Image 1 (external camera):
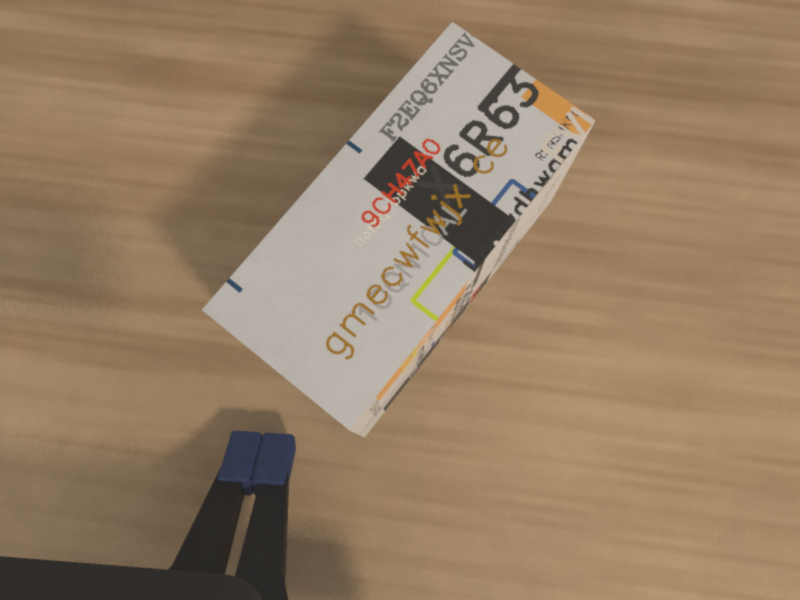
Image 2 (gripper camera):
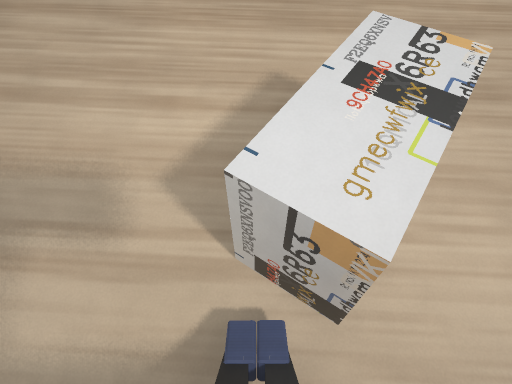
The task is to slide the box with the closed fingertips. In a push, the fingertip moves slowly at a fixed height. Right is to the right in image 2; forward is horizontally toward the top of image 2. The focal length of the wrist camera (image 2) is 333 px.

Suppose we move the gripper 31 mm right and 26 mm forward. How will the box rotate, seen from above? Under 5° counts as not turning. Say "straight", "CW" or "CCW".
CCW
